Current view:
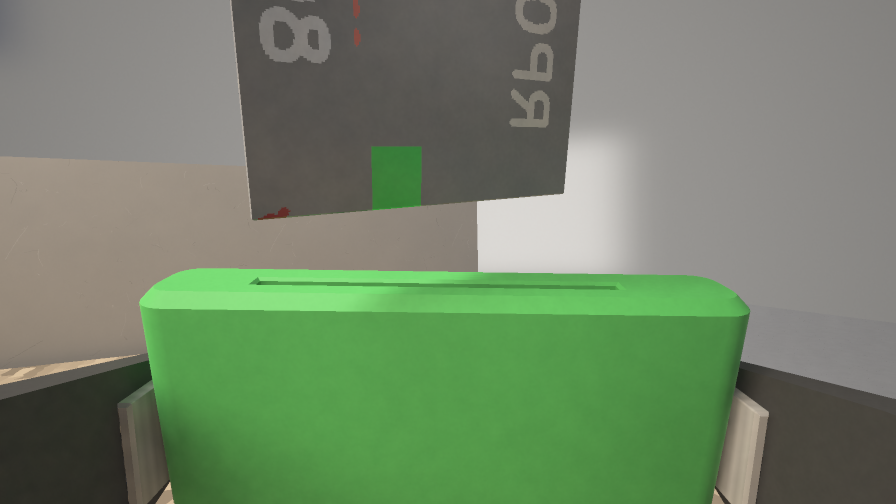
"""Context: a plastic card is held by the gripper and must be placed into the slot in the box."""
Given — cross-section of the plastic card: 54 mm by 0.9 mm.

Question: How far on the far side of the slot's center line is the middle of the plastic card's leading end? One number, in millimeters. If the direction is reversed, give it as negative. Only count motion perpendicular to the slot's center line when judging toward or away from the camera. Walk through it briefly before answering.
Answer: Tip at (438, 204), slot at (438, 283)
Gap along the axis ≈ 11.7 mm
Pushed straight in, it lands at (437, 276)
Its miss has a component of 7.1 px further from the camera
Scale that way ≈ 2.03 px/mm
Offset = 7.1 / 2.03 = 3.5 mm
=> 3.5

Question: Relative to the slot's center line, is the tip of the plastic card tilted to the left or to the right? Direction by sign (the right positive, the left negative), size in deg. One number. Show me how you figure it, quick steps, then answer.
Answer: Tip at (438, 204)
20 mm back along its center line: (440, 65)
If it were straight, that would be at (439, 65)
The difference has a component of 0.8 px to the right
At about 7.0 px/mm, that's 0.8 / 7.0 = 0.1 mm
Its rear end leans asin(0.1 / 20) = 0° that way
=> 0

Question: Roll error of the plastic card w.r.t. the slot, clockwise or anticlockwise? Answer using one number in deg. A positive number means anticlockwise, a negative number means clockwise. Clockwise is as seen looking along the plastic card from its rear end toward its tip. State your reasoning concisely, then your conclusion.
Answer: Across its tip, its midline runs from (263, 219) to (556, 194)
Matched to the slot, that would run from (272, 200) to (603, 207)
So it's rolled about 33° anticlockwise
=> 33

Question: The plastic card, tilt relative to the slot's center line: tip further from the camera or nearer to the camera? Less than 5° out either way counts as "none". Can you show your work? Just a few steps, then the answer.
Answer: Tip at (438, 204)
20 mm back along its center line: (440, 65)
If it were straight, that would be at (439, 65)
The difference has a component of 0.1 px nearer to the camera
At about 0.94 px/mm, that's 0.1 / 0.94 = 0.1 mm
Its rear end leans asin(0.1 / 20) = 0° that way
=> none
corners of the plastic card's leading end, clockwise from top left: (262, 218), (554, 193), (558, 194), (264, 219)
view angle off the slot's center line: 71°
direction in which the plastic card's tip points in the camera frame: [-0.02, 0.96, 0.27]
